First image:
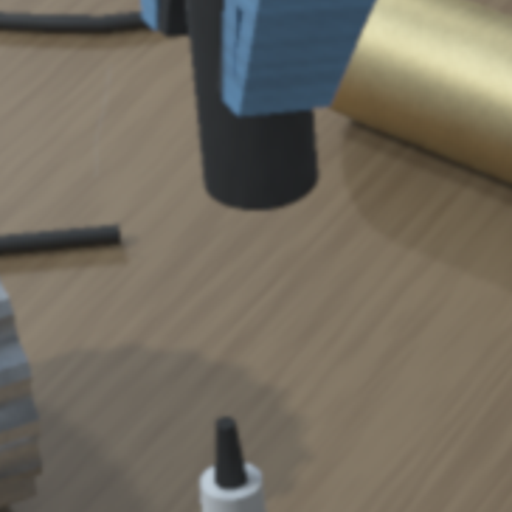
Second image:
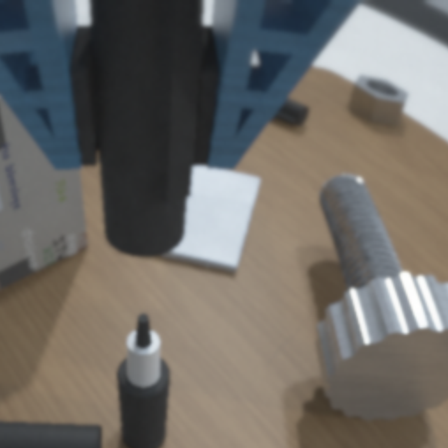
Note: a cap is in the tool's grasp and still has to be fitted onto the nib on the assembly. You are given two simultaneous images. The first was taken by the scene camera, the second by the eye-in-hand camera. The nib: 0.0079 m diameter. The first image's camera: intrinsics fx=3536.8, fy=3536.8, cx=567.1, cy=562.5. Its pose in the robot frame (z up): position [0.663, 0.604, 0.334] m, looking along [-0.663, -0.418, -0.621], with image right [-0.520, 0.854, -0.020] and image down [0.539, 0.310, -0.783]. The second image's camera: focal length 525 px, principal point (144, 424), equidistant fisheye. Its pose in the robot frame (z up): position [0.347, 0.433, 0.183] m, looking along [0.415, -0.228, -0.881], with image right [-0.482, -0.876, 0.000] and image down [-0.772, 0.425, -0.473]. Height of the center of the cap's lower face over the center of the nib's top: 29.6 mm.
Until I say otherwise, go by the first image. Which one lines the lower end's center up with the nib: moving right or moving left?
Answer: left

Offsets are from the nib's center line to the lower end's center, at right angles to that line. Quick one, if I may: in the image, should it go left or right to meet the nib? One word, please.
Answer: left

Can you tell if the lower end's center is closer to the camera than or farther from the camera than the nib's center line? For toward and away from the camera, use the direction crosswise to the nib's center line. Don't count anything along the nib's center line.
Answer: farther
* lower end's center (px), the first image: (261, 181)
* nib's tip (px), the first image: (225, 422)
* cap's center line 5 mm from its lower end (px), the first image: (258, 142)
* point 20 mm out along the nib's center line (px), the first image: (211, 275)
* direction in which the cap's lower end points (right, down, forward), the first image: [0.02, 0.78, 0.62]
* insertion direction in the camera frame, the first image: [0.02, 0.78, 0.62]
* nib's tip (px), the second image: (143, 317)
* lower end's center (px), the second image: (144, 231)
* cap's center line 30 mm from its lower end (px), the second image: (144, 52)
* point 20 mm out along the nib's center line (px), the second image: (143, 246)
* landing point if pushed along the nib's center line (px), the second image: (144, 344)
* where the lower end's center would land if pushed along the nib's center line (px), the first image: (280, 402)
